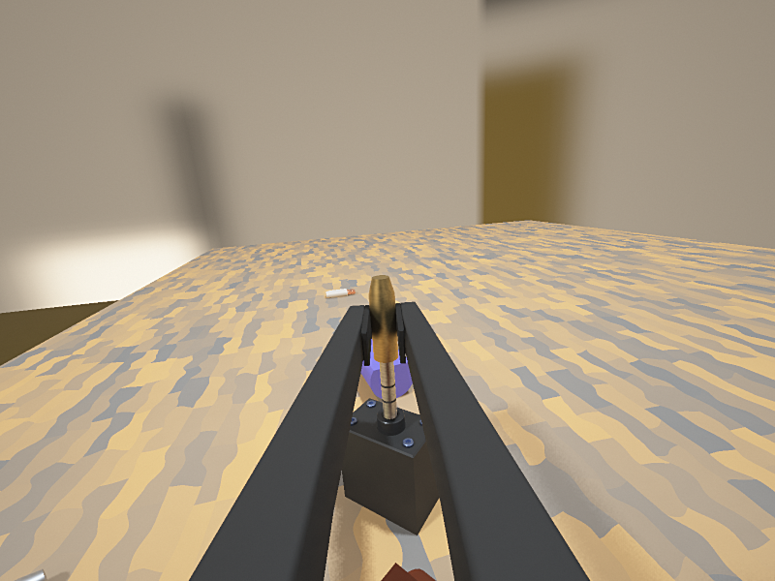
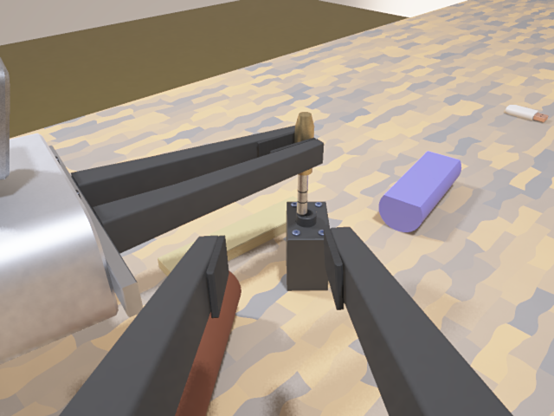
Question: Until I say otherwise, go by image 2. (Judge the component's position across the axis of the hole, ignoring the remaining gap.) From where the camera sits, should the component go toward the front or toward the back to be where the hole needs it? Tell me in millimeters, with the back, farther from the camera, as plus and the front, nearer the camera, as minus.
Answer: +2 mm
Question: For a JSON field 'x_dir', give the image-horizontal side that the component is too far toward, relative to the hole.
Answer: left
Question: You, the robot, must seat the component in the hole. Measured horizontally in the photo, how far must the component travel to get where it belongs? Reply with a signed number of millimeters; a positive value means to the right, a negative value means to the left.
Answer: +3 mm
